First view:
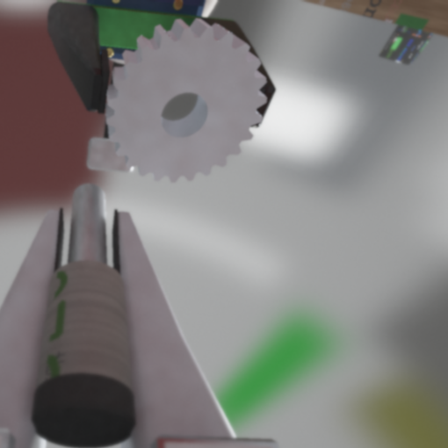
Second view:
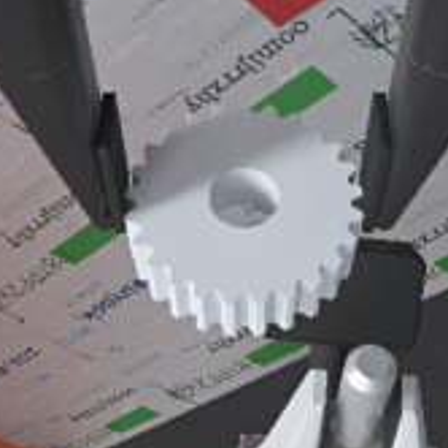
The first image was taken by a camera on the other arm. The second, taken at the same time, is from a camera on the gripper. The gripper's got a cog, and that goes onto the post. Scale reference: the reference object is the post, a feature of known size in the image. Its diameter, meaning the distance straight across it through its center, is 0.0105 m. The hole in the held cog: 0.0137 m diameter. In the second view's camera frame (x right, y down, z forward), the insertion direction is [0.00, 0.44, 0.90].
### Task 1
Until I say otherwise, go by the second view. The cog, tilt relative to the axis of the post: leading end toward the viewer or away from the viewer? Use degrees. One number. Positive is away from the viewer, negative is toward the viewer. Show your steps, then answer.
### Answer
If it were straight, the cog would be seen about 31° from end-on
It's seen about 31° from end-on
Its rear end leans 31 - 31 = 0°
=> 0
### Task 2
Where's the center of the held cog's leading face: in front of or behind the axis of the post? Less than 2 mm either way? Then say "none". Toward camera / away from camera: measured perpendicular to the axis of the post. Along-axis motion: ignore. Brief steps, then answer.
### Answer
Leading end at (243, 233), post at (372, 364)
Gap along the axis ≈ 6.6 mm
Pushed straight on, it lands at (243, 249)
Its miss has a component of 98.6 px away from the viewer
Scale that way ≈ 4.39 px/mm
Offset = 98.6 / 4.39 = 22.5 mm
=> behind
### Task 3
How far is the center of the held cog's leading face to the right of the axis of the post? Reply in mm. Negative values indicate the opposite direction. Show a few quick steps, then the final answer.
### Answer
Leading end at (243, 233), post at (372, 364)
Gap along the axis ≈ 6.6 mm
Pushed straight on, it lands at (243, 249)
Its miss has a component of 142.2 px to the left
Scale that way ≈ 4.88 px/mm
Offset = 142.2 / 4.88 = 29.1 mm
=> -29.1
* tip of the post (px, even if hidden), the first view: (89, 194)
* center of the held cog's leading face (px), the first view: (184, 116)
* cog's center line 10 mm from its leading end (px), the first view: (178, 104)
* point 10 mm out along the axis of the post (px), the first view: (89, 178)
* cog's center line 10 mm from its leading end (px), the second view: (243, 206)
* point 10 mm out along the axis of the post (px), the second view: (378, 344)
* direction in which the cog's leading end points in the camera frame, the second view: [0.00, 0.44, 0.90]
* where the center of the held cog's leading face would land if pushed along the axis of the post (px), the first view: (188, 124)
